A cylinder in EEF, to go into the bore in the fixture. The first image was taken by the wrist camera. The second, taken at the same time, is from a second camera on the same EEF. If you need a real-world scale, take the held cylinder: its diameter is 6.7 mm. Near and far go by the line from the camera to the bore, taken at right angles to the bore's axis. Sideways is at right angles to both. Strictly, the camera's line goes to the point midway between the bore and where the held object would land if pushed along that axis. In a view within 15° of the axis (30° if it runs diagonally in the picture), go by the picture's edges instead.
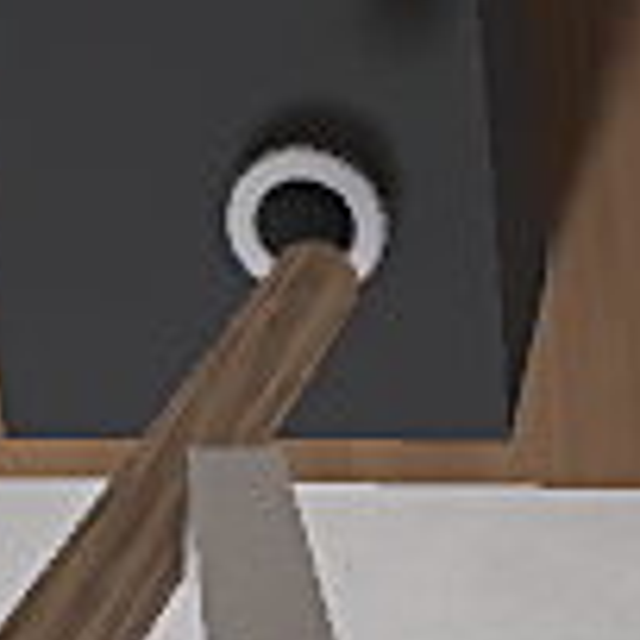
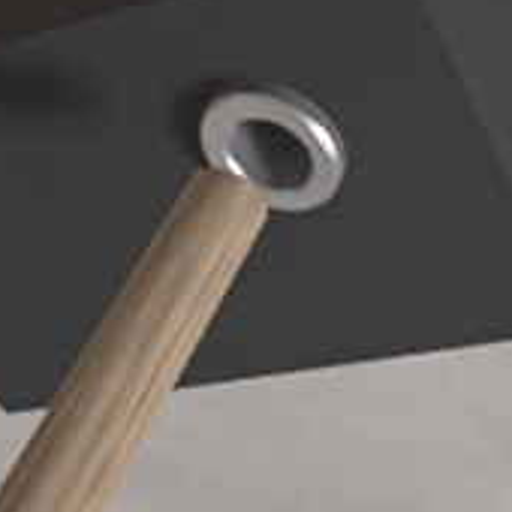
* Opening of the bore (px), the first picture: (304, 226)
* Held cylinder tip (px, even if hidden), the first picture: (317, 279)
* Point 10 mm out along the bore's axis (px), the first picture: (280, 276)
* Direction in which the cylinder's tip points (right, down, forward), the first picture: [0.37, -0.46, 0.81]
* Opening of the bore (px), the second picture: (269, 157)
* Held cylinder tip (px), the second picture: (232, 193)
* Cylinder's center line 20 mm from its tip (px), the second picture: (130, 367)
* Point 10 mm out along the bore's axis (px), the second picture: (235, 228)
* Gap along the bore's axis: 8.6 mm
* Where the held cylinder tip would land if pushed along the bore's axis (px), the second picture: (262, 132)
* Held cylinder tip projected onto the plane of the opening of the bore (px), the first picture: (336, 236)
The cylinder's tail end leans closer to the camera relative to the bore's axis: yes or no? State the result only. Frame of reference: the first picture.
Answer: Yes
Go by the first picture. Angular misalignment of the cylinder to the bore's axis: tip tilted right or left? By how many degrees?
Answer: 4 degrees right
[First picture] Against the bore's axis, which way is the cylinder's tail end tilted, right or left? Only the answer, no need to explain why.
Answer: Left
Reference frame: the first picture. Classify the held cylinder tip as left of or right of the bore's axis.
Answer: Right
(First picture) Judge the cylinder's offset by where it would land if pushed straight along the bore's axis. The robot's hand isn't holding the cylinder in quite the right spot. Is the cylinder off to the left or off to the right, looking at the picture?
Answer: It's off to the right.
